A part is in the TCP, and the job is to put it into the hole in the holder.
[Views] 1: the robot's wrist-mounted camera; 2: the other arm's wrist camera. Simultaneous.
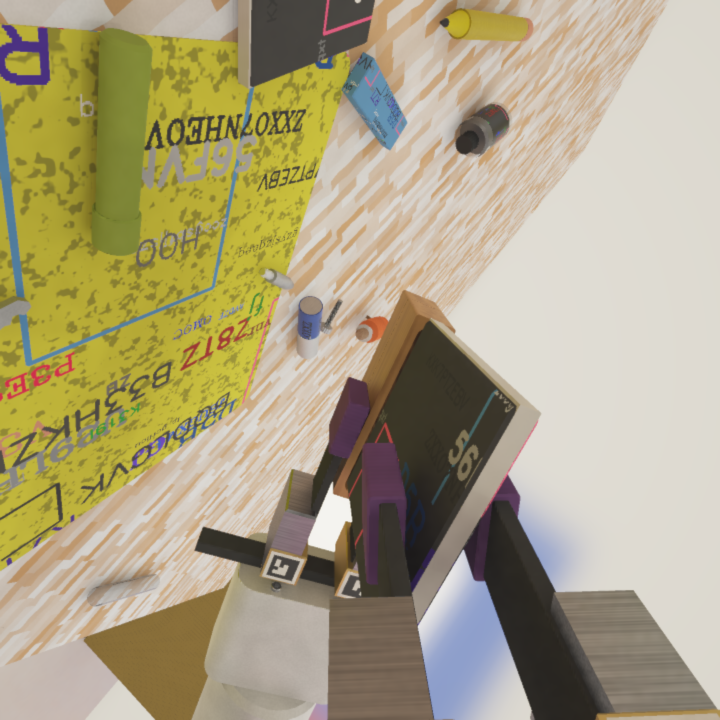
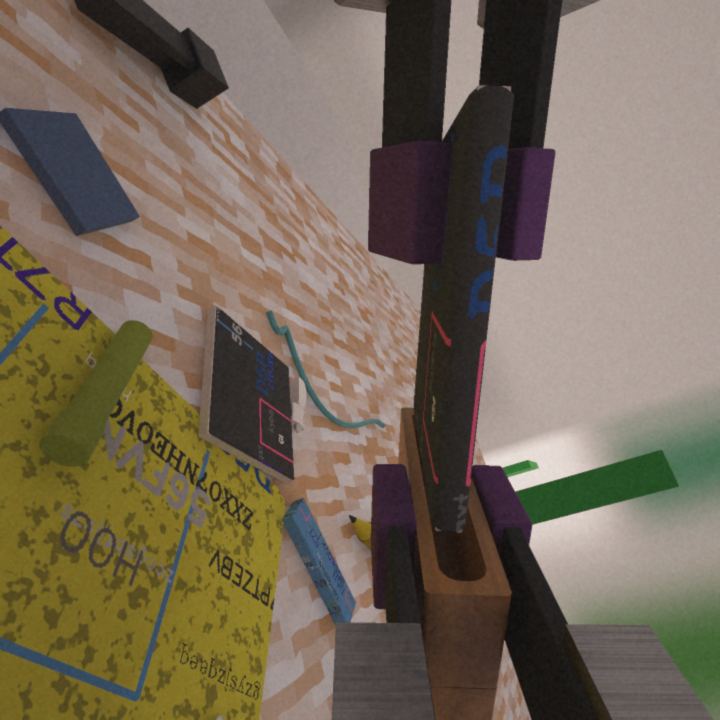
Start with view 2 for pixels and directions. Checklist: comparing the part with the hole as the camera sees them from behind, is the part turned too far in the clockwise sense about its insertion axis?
Yes
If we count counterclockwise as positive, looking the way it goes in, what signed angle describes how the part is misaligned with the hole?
-2°
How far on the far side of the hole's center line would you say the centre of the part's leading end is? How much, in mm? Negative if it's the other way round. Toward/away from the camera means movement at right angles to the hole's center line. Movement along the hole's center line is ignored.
4.8
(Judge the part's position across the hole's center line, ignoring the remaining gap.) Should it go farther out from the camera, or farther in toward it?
Farther in toward the camera, 4.8 mm.
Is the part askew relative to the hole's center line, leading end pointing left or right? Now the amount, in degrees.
left, 1 degree
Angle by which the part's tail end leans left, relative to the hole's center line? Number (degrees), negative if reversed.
-1
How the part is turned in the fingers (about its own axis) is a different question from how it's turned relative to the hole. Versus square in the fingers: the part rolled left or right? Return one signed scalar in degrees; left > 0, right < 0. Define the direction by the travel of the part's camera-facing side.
24
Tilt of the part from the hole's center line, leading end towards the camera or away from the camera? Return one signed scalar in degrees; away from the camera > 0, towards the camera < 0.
-4
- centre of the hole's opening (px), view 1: (390, 416)
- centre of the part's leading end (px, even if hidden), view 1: (392, 408)
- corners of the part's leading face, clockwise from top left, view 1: (429, 320), (442, 326), (360, 488), (347, 484)
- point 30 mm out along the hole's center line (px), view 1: (398, 456)
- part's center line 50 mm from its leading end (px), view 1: (418, 474)
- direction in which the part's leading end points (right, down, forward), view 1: [-0.09, -0.30, 0.95]
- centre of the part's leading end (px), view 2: (432, 453)
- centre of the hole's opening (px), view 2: (439, 473)
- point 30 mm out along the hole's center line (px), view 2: (448, 370)
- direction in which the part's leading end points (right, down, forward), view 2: [-0.04, 0.97, 0.25]
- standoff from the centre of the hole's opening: 3.1 mm
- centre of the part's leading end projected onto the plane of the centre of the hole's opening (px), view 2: (432, 463)
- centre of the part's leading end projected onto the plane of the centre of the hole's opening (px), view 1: (392, 405)
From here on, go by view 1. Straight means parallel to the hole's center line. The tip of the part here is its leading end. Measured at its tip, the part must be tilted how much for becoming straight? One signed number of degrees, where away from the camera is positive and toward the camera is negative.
-3°
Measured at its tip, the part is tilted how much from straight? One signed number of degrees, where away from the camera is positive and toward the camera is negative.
+3°
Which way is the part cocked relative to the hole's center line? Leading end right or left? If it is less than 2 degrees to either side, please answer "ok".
left
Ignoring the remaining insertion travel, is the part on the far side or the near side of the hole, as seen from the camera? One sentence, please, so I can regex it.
It is on the near side.
